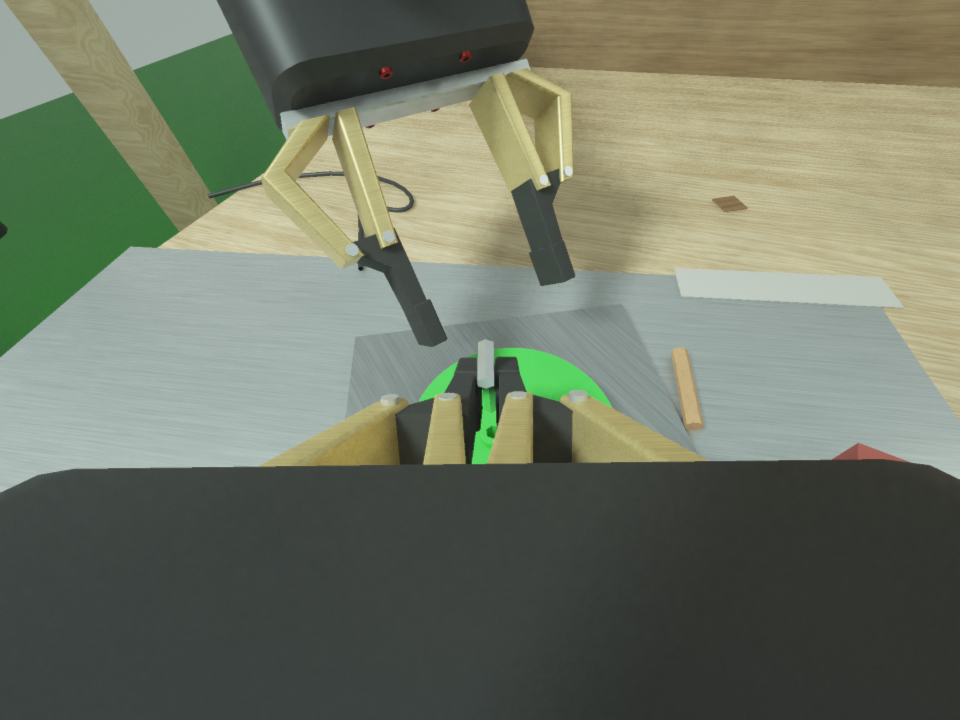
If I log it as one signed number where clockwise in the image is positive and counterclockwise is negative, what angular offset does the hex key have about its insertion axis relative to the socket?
7.2°
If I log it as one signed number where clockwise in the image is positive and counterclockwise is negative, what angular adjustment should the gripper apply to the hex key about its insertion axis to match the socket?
-7.2°
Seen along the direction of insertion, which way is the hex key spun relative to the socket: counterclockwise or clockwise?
It's spun clockwise.
